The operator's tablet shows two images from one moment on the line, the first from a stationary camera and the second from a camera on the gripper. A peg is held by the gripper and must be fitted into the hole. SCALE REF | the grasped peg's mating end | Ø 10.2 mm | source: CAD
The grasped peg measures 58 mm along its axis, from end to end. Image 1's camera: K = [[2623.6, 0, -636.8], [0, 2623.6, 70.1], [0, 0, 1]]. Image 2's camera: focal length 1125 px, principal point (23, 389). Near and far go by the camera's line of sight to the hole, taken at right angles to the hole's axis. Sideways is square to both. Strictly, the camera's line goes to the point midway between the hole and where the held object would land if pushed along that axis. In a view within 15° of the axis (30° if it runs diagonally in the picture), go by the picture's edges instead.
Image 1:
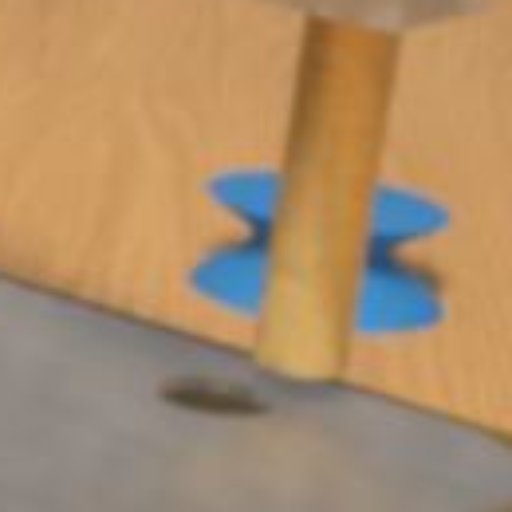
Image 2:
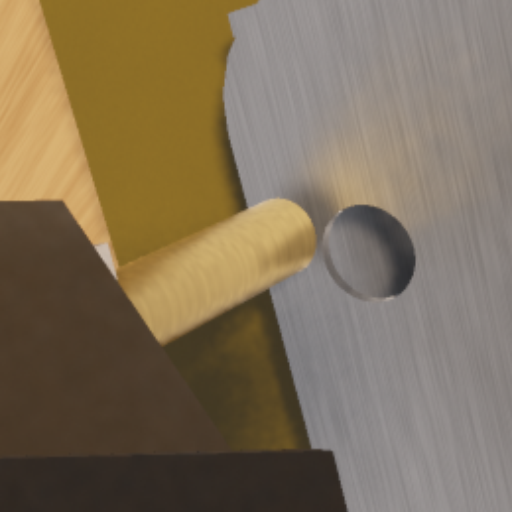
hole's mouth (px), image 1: (214, 395)
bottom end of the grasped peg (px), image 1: (299, 361)
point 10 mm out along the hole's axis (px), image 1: (225, 311)
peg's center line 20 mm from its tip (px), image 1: (326, 193)
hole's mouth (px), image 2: (367, 254)
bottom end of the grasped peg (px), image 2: (281, 236)
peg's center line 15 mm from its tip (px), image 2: (213, 270)
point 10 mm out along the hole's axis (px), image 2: (325, 280)
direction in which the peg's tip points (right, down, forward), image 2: [0.69, -0.36, 0.63]
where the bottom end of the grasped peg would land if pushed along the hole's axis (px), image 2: (297, 228)
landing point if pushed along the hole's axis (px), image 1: (295, 392)
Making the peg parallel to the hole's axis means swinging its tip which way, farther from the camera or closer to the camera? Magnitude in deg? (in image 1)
2° closer
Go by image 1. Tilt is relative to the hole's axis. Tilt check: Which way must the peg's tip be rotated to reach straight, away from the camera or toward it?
The tip must be rotated 2° toward the camera.
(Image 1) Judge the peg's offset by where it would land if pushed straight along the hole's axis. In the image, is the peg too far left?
No
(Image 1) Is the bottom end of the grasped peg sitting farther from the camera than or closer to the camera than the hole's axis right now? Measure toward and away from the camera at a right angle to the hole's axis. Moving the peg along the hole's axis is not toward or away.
farther
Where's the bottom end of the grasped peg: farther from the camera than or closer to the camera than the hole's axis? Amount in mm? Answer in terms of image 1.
5.9 mm farther
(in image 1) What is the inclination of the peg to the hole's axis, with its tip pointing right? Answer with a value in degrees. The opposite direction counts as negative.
-1
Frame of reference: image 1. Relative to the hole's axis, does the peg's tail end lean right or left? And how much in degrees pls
1° right
